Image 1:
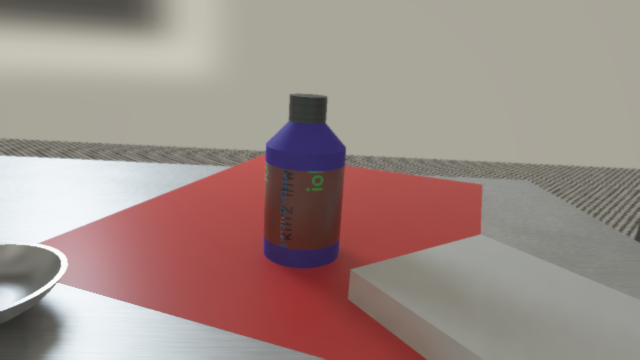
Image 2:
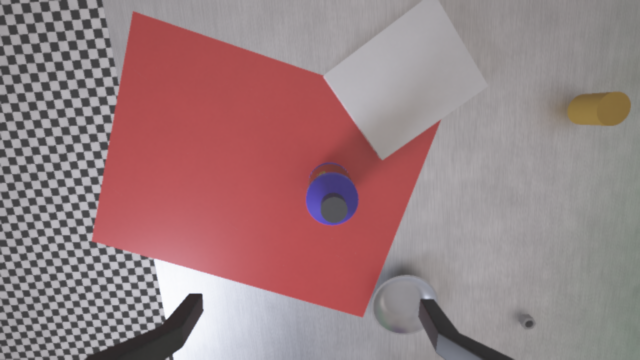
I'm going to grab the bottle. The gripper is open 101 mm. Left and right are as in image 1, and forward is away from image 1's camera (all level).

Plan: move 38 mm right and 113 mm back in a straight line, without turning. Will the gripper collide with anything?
No
